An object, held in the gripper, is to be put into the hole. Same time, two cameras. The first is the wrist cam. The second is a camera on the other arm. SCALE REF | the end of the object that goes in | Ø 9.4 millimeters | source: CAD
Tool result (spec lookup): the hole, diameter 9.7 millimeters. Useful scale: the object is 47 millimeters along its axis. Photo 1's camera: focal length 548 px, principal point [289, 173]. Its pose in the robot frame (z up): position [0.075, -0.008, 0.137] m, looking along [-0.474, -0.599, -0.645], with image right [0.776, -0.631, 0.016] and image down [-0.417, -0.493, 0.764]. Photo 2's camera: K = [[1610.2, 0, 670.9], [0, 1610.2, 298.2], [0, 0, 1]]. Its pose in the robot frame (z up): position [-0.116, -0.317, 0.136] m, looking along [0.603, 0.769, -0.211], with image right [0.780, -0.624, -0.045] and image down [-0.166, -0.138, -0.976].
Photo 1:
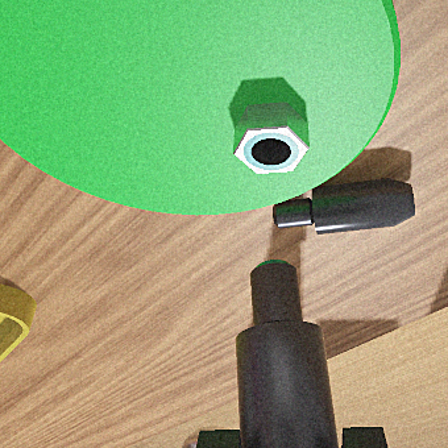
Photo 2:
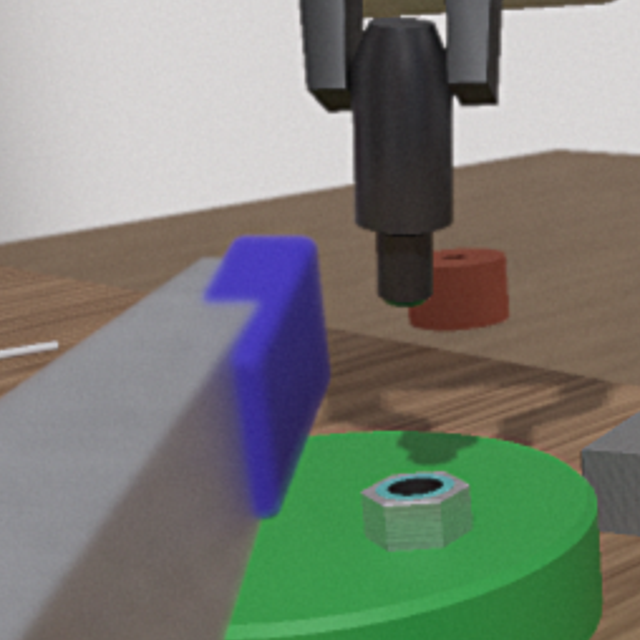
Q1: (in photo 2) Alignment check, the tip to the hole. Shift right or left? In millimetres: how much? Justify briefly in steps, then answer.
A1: Tip at [405, 301], hole at [415, 486]
Gap along the axis ≈ 32.2 mm
Pushed straight in, it lands at [420, 484]
Its miss has a component of 4.9 px right
Scale that way ≈ 5.9 px/mm
Offset = 4.9 / 5.9 = 0.8 mm
Answer: Left, 0.8 mm

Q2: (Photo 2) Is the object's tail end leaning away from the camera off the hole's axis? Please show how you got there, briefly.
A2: If it were straight, the object would be seen about 78° from end-on
It's seen about 72° from end-on
Its tail end leans 78 - 72 = 6° towards the camera, so its tip points away from the camera
Answer: No

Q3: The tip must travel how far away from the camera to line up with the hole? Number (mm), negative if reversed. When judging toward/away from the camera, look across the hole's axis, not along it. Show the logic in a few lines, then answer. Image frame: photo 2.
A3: Photo 2: tip at [405, 301], hole at [415, 486]
Photo 1: tip at [272, 266], hole at [271, 152]
Let g be the gap along the axis, d the offset away from photo 2's camera, and s the offset to the right in photo 2
s ≈ 0.8 mm
In photo 2 it looks 31.0 mm out along the axis: 0.95 g + 0.31 d = 31.0
In photo 1 it looks 22.8 mm out along the axis: 0.74 g - 0.66 d - 0.15 s = 22.8
Solving: g = 32.2 mm, d = 1.4 mm
Answer: -1.4

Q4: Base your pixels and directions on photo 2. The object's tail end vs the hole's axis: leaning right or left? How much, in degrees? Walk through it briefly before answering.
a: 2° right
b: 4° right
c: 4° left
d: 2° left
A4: Tip at [405, 301]
30 mm back along its center line: [403, 125]
If it were straight, that would be at [390, 122]
The difference has a component of 12.0 px right
At about 6.21 px/mm, that's 12.0 / 6.21 = 1.9 mm
Its tail end leans asin(1.9 / 30) = 4° that way, so its tip points left
Answer: b
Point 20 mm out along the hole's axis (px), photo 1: [270, 220]
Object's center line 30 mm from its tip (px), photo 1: [287, 429]
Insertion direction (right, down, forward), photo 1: [-0.02, -0.76, 0.65]
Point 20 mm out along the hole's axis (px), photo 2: [406, 373]
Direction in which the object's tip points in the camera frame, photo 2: [-0.04, 0.95, 0.31]
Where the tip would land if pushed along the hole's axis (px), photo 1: [273, 148]
